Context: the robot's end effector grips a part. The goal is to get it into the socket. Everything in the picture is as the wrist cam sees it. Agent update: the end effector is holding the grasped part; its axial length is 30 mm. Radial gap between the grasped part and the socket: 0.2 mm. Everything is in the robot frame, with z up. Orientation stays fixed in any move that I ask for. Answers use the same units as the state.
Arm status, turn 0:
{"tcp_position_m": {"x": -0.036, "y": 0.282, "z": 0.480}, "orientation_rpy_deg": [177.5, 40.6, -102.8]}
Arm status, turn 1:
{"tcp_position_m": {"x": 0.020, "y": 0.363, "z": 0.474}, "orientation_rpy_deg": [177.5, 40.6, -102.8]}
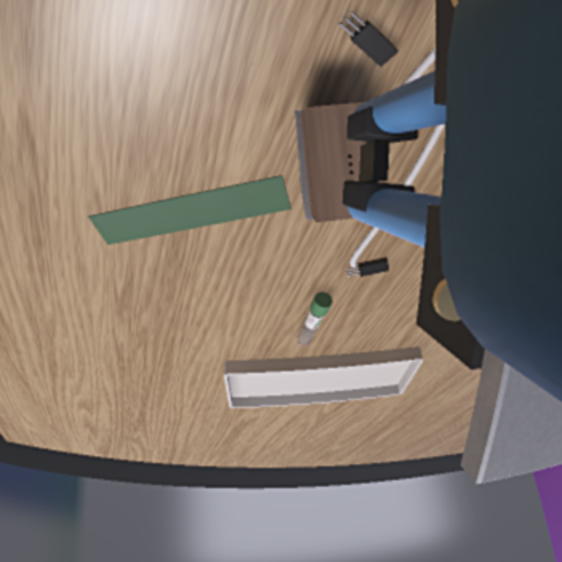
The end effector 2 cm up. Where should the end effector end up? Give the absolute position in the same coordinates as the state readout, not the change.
{"x": 0.020, "y": 0.363, "z": 0.494}
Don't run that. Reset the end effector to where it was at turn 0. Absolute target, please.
{"x": -0.036, "y": 0.282, "z": 0.480}
